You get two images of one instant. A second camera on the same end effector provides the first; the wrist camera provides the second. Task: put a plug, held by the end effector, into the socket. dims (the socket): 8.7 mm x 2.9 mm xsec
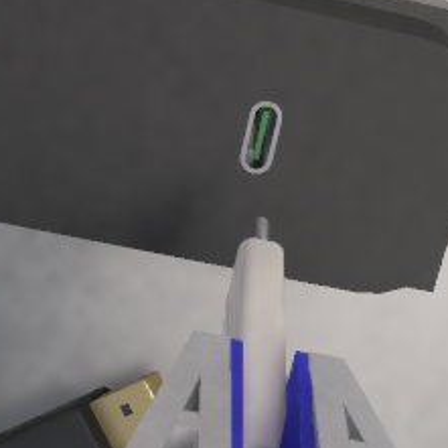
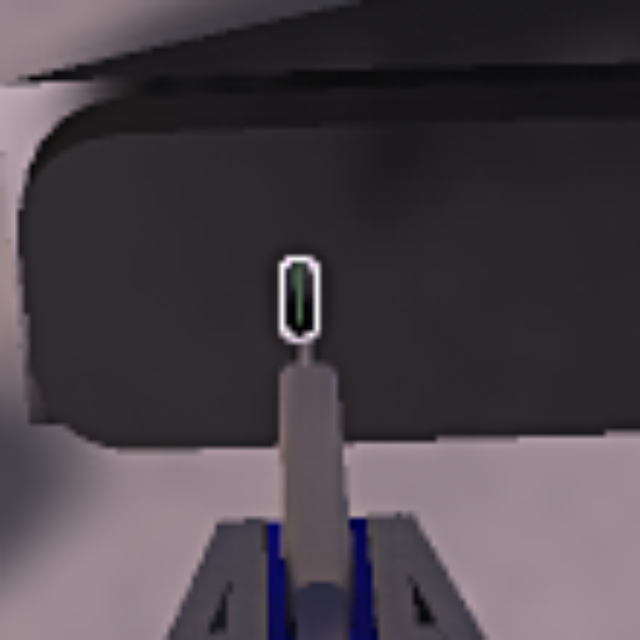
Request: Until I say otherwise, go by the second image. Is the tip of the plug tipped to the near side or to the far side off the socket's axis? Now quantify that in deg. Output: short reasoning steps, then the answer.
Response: Tip at (306, 381)
30 mm back along its center line: (316, 539)
If it were straight, that would be at (317, 570)
The difference has a component of 30.1 px to the near side
At about 10.65 px/mm, that's 30.1 / 10.65 = 2.8 mm
Its back end leans asin(2.8 / 30) = 5° that way, so its tip points to the far side
Answer: far side, 5 degrees
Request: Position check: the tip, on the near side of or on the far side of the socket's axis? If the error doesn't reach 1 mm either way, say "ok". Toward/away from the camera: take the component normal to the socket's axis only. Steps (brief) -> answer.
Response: The second image: tip at (306, 381), socket at (299, 298)
The first image: tip at (254, 247), socket at (261, 137)
Let g be the gap along the axis, d the offset away from the second image's camera, and s the offset to the right in the second image
s ≈ 0.3 mm
In the second image it looks 7.5 mm out along the axis: 0.46 g + 0.89 d = 7.5
In the first image it looks 12.5 mm out along the axis: 0.33 g - 0.92 d - 0.23 s = 12.5
Solving: g = 25.2 mm, d = -4.6 mm
Answer: near side
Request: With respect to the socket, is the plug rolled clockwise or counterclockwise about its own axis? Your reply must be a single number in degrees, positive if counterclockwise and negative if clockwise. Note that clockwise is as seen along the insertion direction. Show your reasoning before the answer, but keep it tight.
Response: Across its tip, its midline runs from (293, 382) to (320, 381)
Matched to the socket, that would run from (293, 382) to (320, 381)
So it's rolled about 0°
Answer: 0
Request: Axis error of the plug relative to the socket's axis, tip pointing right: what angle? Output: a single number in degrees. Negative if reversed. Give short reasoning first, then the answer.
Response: Tip at (306, 381)
30 mm back along its center line: (316, 539)
If it were straight, that would be at (317, 570)
The difference has a component of 0.1 px right
At about 12.86 px/mm, that's 0.1 / 12.86 = 0.0 mm
Its back end leans asin(0.0 / 30) = 0° that way
Answer: 0
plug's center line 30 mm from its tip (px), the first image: (252, 393)
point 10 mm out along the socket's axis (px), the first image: (262, 164)
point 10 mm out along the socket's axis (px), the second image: (302, 345)
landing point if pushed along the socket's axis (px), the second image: (299, 258)
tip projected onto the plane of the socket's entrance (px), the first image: (252, 170)
